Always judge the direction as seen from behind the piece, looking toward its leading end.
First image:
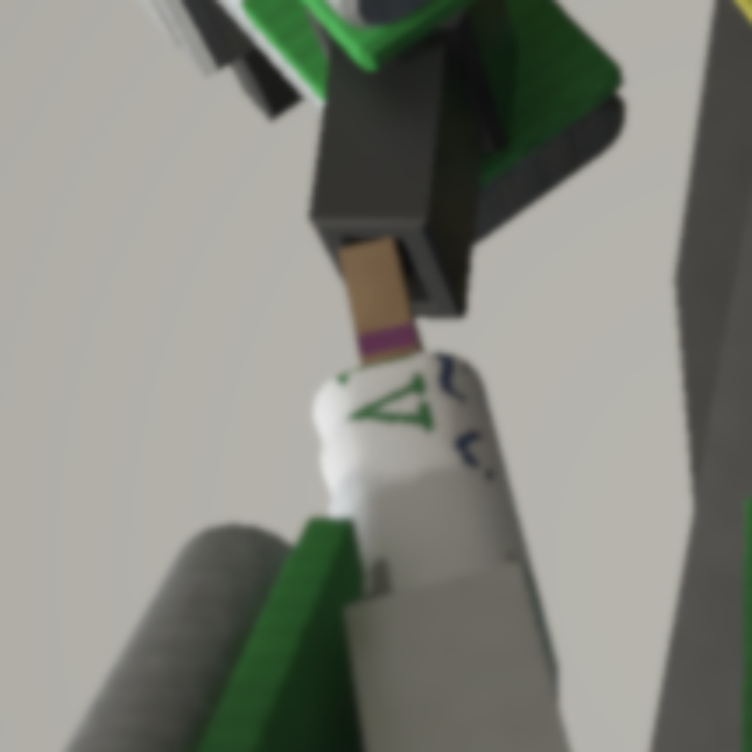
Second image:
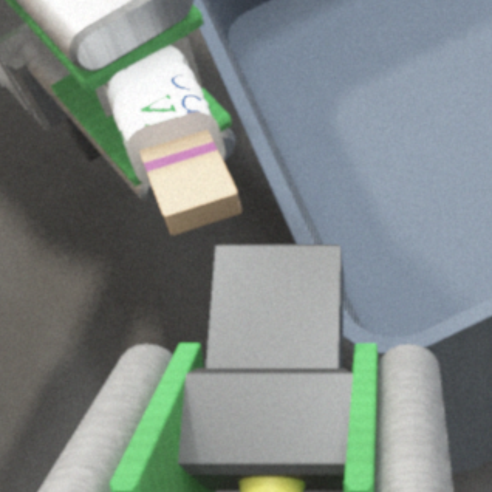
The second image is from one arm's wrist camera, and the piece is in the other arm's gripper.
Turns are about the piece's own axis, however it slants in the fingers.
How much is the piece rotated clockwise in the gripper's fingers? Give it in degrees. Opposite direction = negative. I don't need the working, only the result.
-2
